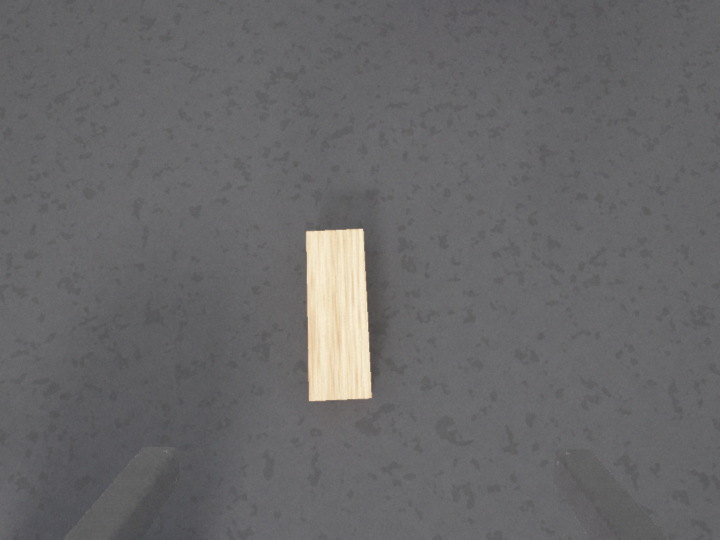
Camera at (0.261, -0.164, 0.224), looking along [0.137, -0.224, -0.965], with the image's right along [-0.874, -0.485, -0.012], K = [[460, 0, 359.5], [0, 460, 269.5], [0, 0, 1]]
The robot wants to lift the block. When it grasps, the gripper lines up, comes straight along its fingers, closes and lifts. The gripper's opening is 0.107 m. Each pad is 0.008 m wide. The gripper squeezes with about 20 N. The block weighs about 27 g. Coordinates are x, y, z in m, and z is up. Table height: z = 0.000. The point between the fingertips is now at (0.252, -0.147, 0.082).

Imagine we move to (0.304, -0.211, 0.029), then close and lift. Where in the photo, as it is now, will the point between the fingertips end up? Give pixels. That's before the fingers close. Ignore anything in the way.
(332, 252)

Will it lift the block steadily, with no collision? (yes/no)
no

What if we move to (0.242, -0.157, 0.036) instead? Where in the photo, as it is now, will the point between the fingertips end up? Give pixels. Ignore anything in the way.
(400, 436)

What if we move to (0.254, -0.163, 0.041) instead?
(380, 407)
